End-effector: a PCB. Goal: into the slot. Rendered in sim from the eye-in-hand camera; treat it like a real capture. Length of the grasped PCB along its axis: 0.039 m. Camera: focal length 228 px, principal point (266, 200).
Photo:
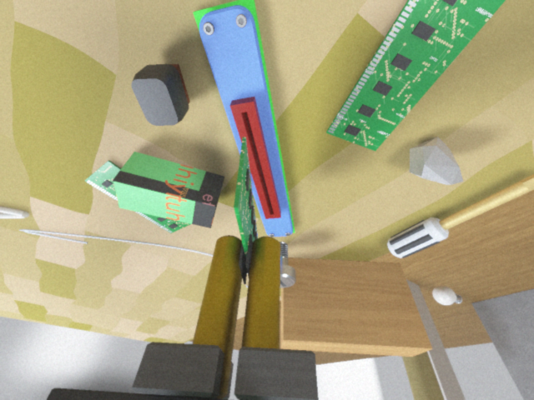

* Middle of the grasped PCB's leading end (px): (252, 199)
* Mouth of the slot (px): (261, 174)
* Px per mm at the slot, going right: 1.4
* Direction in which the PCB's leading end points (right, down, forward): [0.01, -0.79, 0.61]
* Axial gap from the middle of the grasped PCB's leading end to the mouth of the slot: 30.8 mm
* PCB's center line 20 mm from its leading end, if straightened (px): (248, 226)
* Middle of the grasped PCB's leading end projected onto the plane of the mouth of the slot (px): (256, 167)

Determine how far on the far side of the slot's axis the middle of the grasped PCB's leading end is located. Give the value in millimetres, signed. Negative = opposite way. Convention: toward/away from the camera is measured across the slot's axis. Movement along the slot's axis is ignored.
-5.7

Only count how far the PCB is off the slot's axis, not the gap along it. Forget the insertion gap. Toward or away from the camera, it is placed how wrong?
Too much toward the camera

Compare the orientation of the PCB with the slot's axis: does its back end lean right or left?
Right

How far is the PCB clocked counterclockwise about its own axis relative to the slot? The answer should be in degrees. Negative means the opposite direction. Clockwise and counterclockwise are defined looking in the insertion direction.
-10

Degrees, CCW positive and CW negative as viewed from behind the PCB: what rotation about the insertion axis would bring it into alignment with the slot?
10°

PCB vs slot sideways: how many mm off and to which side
3.8 mm, left

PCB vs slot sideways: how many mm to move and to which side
3.8 mm, right

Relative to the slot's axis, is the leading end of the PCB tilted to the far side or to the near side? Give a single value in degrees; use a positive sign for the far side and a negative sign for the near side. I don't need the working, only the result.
-5

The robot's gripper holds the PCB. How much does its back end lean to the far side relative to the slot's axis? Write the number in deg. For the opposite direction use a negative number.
5
